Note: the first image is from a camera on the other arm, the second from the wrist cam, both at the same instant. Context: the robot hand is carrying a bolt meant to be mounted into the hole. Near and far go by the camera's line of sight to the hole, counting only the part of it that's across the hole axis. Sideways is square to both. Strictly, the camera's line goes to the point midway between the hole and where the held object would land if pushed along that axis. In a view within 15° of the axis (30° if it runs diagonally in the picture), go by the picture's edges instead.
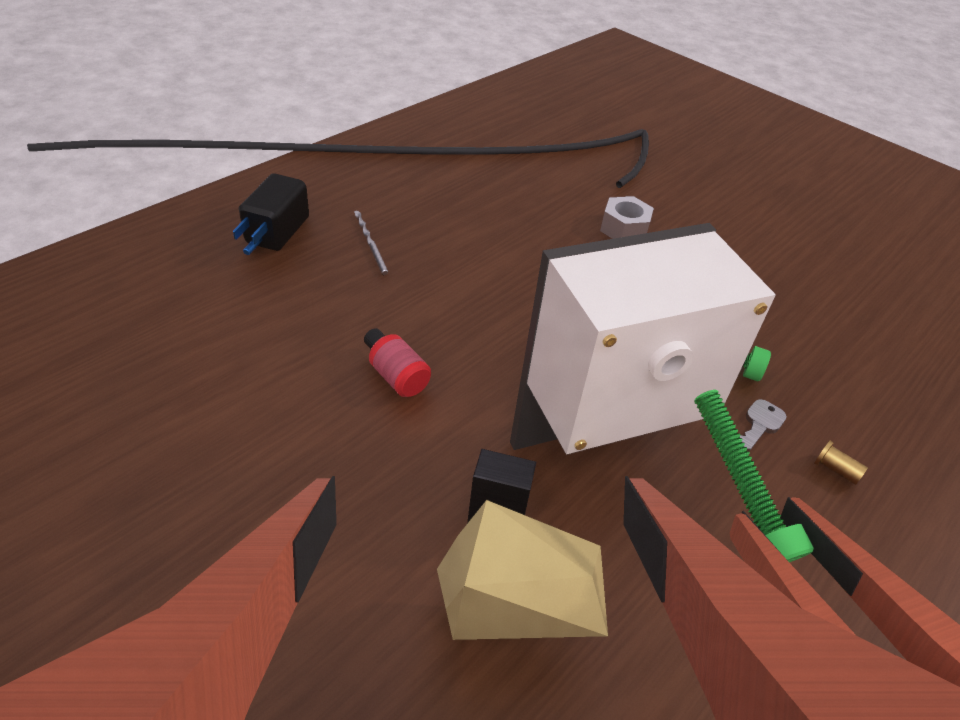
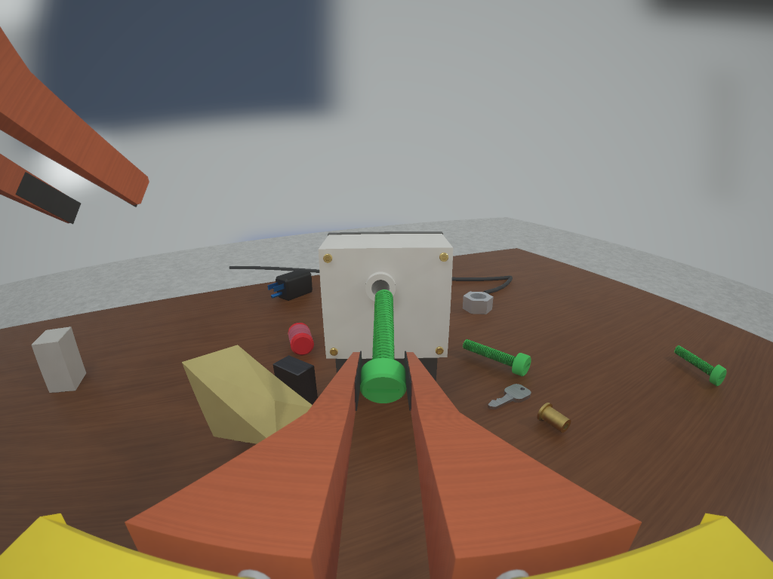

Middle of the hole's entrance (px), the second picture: [380, 288]
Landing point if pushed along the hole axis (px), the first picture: [679, 360]
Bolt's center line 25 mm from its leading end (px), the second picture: [383, 326]
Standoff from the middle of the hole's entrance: 19.4 mm
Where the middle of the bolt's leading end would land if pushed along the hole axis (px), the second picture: [383, 285]
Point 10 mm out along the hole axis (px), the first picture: [686, 382]
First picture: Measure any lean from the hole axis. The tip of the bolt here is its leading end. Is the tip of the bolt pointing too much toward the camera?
Yes
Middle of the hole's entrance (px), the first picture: [673, 365]
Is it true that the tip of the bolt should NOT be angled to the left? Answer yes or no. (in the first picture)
no
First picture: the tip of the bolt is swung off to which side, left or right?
right
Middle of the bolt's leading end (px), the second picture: [384, 296]
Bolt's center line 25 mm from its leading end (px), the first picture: [735, 455]
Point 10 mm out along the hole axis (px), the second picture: [380, 294]
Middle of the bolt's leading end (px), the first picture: [705, 395]
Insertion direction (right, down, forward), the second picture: [0.00, -0.34, 0.94]
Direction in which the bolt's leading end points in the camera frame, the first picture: [-0.30, -0.85, 0.43]
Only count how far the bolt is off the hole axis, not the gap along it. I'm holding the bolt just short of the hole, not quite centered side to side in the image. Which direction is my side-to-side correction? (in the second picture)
Leftward.
